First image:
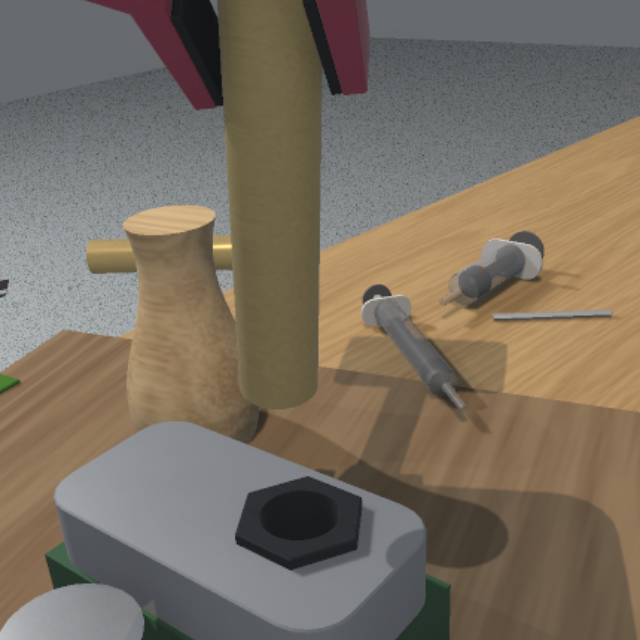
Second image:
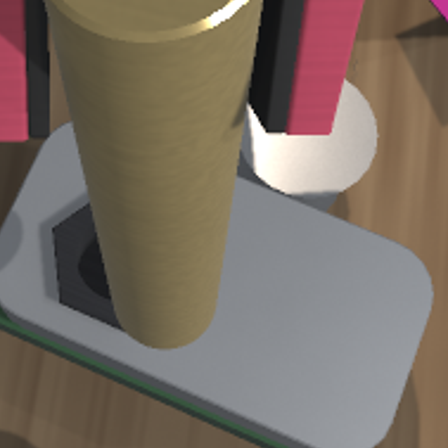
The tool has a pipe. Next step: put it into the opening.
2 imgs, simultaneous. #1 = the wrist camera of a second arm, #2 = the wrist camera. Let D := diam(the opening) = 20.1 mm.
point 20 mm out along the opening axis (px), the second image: (124, 236)
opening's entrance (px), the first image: (299, 514)
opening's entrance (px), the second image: (120, 257)
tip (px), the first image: (278, 384)
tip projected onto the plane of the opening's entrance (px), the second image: (152, 320)

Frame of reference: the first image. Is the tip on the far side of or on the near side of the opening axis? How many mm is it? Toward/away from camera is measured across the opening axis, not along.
15.9 mm to the far side

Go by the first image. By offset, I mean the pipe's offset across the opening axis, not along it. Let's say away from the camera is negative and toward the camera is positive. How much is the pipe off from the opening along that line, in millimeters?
-15.9 mm

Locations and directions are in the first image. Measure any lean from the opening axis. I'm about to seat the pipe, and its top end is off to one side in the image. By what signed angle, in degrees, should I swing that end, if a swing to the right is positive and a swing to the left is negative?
-3°
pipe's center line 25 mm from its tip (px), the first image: (276, 299)
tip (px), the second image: (164, 299)

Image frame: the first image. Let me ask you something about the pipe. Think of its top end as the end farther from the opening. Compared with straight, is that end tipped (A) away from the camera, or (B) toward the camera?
B

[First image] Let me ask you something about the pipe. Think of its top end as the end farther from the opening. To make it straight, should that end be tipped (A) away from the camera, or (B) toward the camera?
A
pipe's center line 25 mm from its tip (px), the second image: (162, 252)
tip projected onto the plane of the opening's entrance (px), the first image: (286, 478)

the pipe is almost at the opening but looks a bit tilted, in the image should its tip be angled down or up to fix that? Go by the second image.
its tip should be angled up.

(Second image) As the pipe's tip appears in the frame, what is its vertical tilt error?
Tip tilted down
